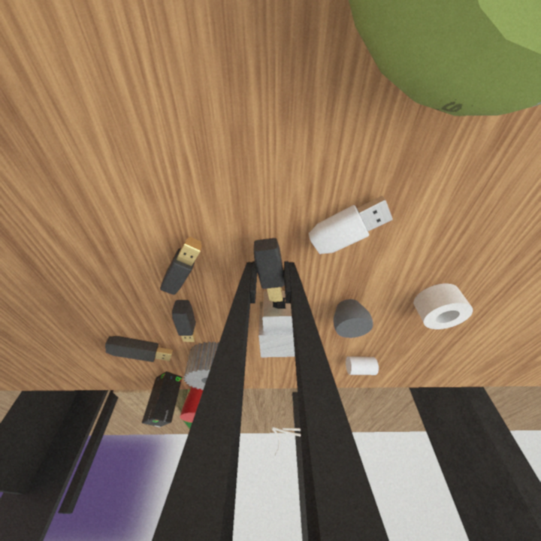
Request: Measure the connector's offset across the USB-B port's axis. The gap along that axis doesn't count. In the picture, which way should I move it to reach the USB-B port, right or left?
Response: right
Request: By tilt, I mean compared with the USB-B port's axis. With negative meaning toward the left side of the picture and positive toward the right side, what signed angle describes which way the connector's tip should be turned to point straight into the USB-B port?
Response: -7.6°
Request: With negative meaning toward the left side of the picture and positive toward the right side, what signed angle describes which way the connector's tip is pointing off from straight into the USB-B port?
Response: +7.6°
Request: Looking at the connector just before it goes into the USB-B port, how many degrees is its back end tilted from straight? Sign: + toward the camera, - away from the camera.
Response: -1.9°
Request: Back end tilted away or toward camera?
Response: away
